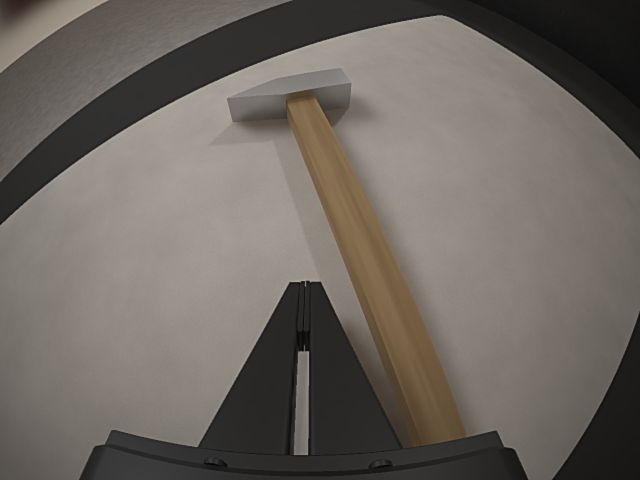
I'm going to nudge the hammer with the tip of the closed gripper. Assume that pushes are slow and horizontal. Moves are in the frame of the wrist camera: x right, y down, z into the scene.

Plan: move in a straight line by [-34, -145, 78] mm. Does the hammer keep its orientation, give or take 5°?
No

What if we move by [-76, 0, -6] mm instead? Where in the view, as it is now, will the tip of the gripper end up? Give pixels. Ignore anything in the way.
[141, 287]

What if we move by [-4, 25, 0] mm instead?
[297, 344]

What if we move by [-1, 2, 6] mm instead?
[302, 293]

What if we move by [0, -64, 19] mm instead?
[307, 154]
